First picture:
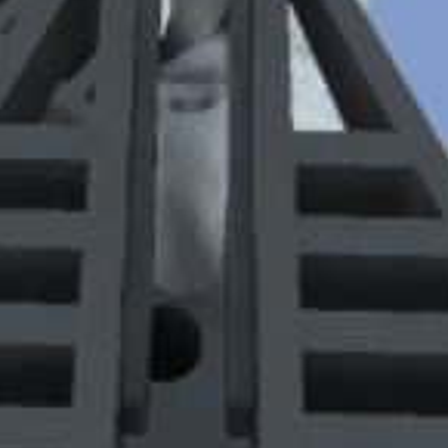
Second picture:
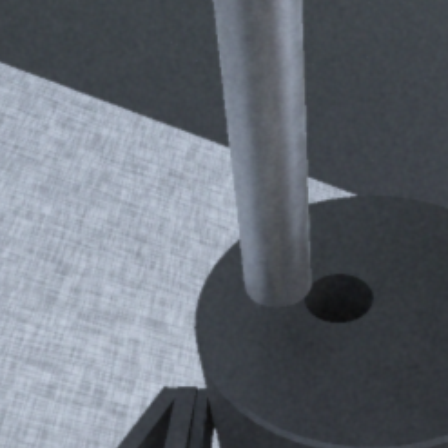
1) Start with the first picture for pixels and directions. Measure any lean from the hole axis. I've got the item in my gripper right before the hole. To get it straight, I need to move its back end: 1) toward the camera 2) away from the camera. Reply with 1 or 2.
2

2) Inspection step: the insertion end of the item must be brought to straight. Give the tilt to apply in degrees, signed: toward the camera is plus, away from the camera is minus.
2°

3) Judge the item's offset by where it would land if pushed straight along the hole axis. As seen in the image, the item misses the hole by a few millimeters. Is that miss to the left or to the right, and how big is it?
To the right, 2.0 mm

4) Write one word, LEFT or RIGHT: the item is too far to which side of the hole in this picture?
RIGHT

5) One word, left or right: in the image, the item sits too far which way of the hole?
right

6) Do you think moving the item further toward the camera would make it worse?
No
